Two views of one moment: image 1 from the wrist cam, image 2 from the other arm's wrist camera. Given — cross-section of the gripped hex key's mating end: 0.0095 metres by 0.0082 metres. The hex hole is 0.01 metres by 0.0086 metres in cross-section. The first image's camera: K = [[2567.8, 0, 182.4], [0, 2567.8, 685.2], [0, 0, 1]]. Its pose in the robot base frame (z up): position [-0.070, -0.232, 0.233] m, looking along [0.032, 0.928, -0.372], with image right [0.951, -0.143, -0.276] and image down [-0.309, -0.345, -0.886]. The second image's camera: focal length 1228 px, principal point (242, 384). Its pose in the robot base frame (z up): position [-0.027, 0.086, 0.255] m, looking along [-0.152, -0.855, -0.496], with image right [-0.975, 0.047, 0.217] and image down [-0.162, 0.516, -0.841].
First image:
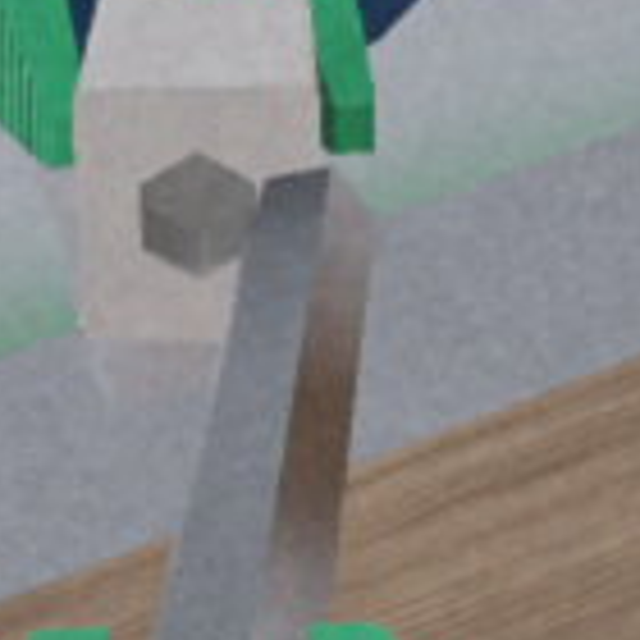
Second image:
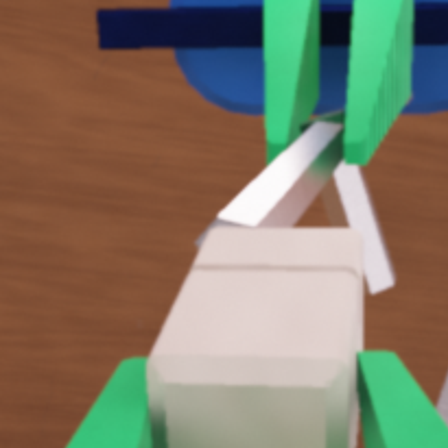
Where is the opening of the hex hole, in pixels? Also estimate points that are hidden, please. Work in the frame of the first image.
(198, 216)

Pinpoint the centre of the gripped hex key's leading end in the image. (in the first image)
(310, 223)

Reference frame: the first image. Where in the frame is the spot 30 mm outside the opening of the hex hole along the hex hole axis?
(189, 348)

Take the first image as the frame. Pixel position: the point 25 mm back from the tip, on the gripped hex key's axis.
(284, 371)

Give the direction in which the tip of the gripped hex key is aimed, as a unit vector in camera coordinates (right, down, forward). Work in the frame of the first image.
[0.11, -0.52, 0.85]

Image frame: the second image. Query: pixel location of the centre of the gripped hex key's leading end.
(229, 253)

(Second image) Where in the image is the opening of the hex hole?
(285, 306)

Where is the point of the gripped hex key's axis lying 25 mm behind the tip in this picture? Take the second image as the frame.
(267, 210)

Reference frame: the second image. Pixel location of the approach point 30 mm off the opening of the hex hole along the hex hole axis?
(305, 227)

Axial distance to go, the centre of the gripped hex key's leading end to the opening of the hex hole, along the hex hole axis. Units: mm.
11 mm

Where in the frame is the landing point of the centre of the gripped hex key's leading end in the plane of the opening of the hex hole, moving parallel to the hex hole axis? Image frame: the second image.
(216, 284)

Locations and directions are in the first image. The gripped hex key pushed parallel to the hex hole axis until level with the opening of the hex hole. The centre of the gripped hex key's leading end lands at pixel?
(307, 180)

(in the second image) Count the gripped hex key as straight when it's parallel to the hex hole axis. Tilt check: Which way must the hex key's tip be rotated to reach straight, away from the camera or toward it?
The tip must be rotated 3° away from the camera.

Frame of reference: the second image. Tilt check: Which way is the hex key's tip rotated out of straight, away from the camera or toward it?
The tip is rotated 3° toward the camera.

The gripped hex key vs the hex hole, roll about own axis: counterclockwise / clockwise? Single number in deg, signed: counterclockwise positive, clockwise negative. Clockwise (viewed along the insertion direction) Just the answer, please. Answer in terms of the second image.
-18

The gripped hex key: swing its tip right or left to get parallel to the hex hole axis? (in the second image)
right

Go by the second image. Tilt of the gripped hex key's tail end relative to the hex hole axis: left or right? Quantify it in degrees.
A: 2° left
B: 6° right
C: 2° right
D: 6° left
B

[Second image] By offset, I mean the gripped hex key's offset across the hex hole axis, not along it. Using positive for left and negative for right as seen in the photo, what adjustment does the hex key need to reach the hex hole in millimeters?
-9 mm

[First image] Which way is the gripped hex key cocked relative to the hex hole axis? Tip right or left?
right

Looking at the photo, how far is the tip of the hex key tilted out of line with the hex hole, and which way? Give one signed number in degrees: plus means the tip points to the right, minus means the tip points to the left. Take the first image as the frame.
5°
